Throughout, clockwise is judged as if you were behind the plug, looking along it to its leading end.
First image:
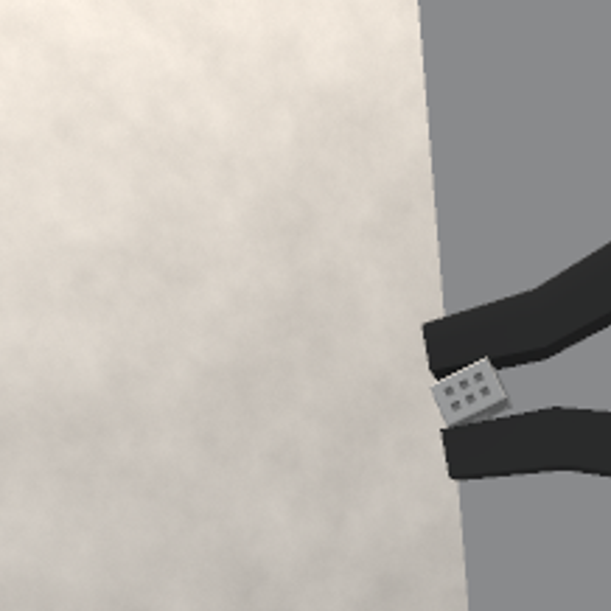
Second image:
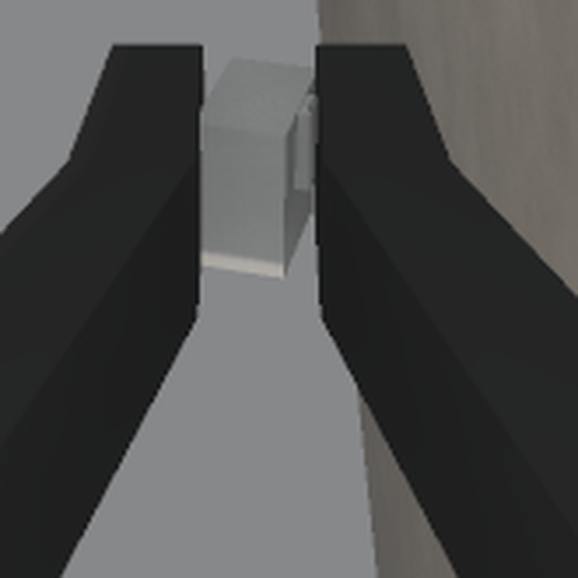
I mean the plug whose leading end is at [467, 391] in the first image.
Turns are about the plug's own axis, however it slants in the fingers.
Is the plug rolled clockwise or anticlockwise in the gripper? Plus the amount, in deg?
Clockwise, 15 degrees
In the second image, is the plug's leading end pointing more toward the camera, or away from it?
Away
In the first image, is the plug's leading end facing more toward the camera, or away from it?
Toward
